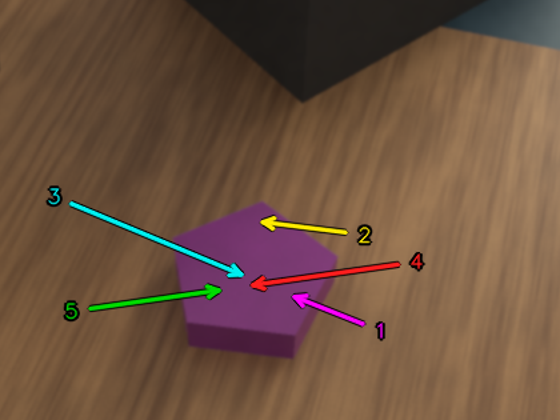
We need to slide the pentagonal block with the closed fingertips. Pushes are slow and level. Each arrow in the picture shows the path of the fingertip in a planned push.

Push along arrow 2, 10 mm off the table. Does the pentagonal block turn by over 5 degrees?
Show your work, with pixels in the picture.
The push goes from [345, 232] to [263, 222].
In the picture, it goes mostly left.
The center of mass is at [250, 281].
The push's line passes above the center of mass.
Pushing left, above the center of mass, turns it counterclockwise.
Answer: Yes
